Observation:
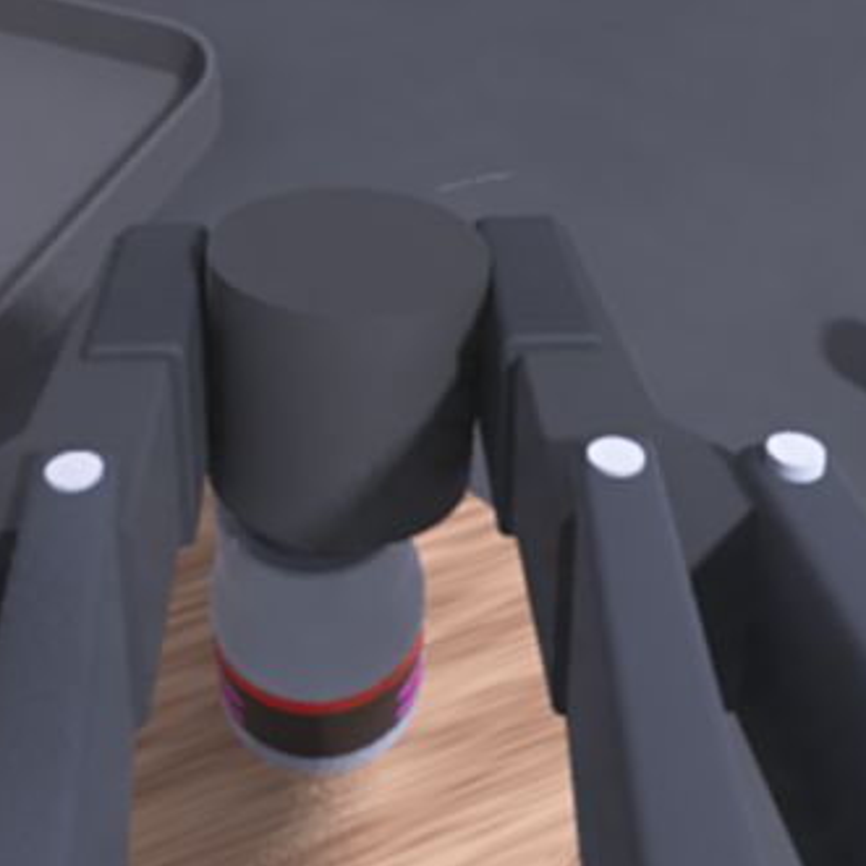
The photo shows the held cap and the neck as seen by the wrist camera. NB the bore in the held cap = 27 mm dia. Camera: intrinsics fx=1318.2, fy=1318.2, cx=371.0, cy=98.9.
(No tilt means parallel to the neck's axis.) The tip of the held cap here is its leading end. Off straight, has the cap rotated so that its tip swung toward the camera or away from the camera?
Toward the camera
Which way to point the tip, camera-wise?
Away from the camera.
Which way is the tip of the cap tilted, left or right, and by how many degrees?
Left, 4 degrees
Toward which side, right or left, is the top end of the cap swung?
right
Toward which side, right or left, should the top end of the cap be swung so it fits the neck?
left
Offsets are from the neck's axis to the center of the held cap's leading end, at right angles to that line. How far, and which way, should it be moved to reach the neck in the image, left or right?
3.2 mm left
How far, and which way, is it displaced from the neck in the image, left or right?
3.2 mm right
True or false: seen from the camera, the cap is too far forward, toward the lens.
True
